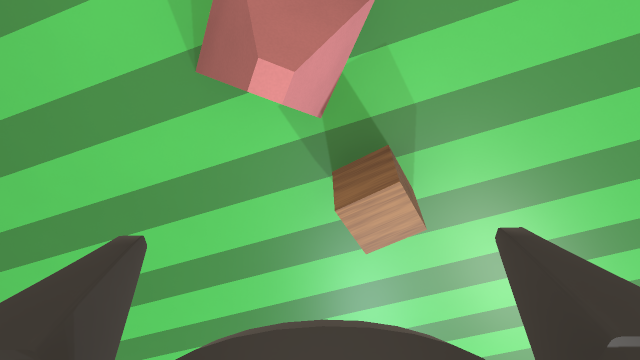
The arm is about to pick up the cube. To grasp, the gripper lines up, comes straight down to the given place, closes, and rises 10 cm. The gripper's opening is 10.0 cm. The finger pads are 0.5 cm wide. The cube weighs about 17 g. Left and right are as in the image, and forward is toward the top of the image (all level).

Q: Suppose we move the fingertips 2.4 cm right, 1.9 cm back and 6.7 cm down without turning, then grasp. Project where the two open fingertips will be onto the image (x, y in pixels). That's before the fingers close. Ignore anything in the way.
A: [260, 168] and [481, 163]

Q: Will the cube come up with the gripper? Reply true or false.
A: false

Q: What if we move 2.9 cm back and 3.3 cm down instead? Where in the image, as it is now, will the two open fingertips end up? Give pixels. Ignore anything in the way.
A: [192, 235] and [446, 229]

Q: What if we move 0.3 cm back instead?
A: [148, 248] and [493, 241]

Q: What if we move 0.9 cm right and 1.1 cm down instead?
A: [186, 214] and [510, 207]

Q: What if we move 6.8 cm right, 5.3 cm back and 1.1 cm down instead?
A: [367, 318] and [626, 313]
